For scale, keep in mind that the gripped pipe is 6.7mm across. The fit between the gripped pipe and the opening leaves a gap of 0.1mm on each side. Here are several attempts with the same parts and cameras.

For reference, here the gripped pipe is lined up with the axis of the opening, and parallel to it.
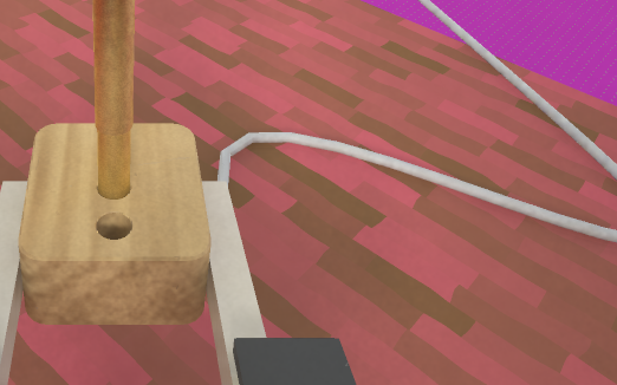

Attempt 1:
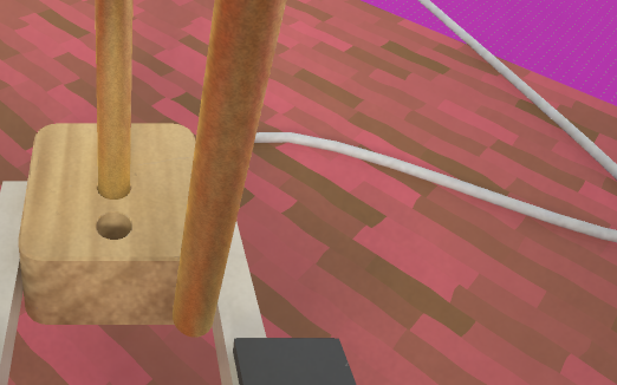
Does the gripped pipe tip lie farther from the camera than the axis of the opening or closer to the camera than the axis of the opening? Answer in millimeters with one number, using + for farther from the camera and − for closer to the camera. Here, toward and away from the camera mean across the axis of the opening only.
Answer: -22.3

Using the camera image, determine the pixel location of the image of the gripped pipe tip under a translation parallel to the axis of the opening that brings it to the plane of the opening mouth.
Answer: (191, 332)

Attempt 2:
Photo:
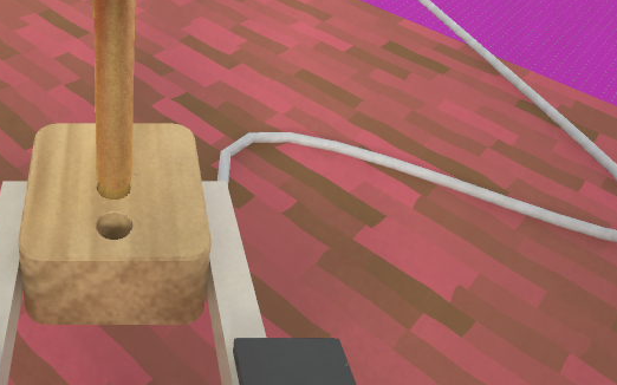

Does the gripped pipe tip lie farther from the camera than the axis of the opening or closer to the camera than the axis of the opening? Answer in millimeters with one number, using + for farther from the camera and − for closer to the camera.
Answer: 1.2

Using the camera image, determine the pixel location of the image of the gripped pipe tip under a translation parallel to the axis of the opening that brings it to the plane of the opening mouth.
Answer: (114, 220)

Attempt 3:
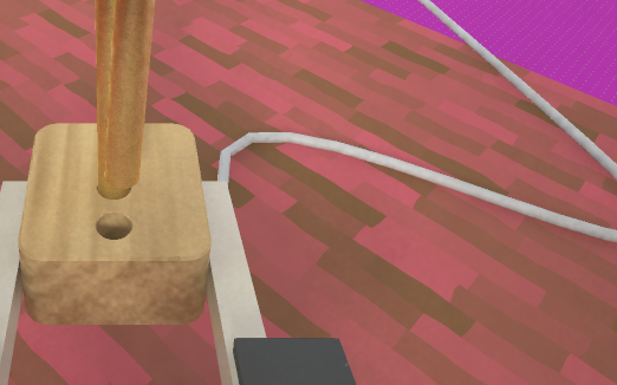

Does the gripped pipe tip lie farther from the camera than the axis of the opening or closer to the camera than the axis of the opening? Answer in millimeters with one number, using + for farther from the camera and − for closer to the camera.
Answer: 2.5

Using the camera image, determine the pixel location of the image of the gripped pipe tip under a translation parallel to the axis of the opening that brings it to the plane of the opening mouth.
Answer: (121, 215)

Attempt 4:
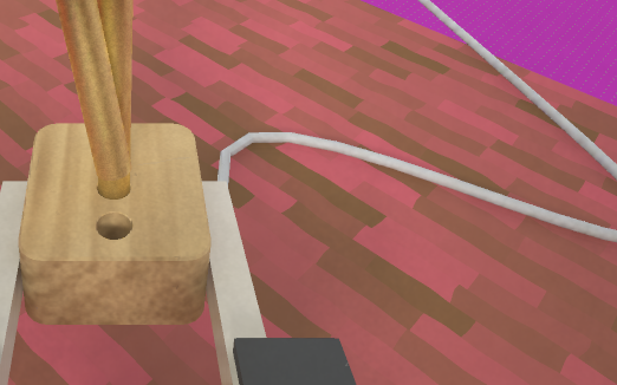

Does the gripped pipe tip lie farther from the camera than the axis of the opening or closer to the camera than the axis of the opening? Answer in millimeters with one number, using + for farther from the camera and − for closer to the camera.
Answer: 0.0

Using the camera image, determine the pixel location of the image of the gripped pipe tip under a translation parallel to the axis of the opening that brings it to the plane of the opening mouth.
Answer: (114, 225)

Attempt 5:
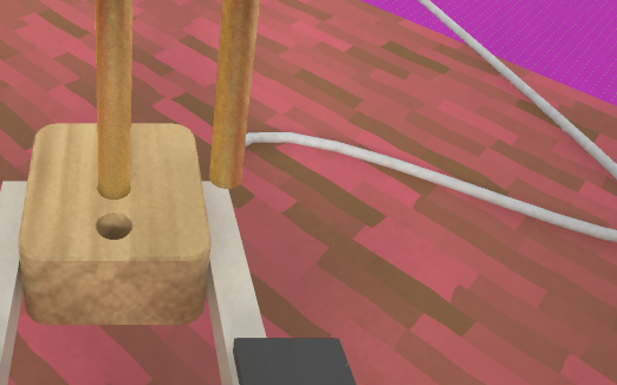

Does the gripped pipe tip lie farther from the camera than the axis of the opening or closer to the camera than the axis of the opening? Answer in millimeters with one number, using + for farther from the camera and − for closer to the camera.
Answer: 14.7

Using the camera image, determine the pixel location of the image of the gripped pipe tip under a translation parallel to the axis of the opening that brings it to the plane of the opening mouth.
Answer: (224, 181)

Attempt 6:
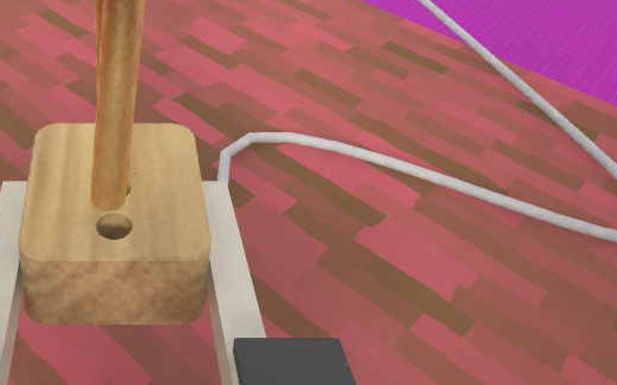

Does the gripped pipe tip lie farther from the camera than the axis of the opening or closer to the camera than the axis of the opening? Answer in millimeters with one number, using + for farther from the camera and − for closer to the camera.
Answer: -1.1

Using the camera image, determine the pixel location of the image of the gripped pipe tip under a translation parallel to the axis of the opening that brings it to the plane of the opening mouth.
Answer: (108, 229)
